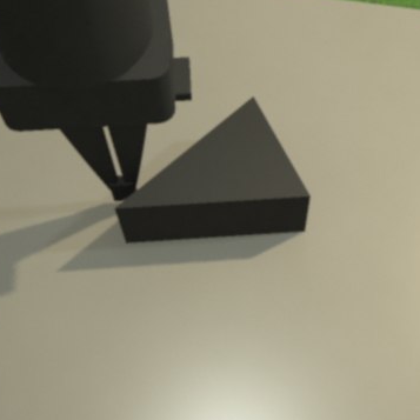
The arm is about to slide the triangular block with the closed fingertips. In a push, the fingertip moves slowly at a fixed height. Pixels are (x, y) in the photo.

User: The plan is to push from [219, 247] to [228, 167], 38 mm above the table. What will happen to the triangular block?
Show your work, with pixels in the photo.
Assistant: In the photo, it goes mostly up.
The center of mass is at [228, 184]. Projected to the push's height, it's at [227, 170].
The push's line passes through the center of mass.
Pushing up, through the center of mass, slides it with almost no turn.
Answer: It slides along with almost no turn.
